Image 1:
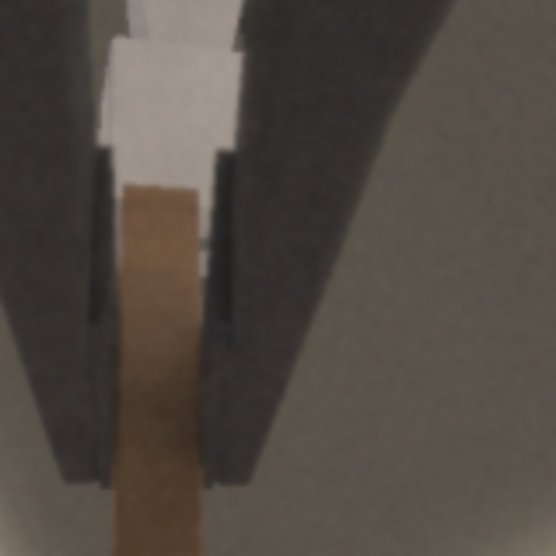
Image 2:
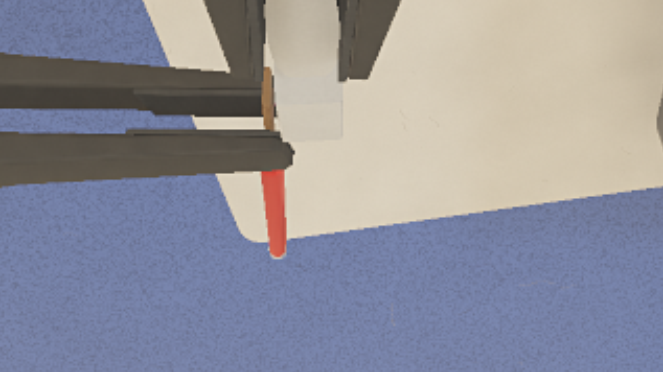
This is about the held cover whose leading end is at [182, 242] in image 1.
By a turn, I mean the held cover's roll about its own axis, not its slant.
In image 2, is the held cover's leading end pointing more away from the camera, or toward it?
away
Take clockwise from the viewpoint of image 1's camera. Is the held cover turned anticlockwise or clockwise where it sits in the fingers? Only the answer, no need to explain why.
clockwise
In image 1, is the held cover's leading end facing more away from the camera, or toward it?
toward
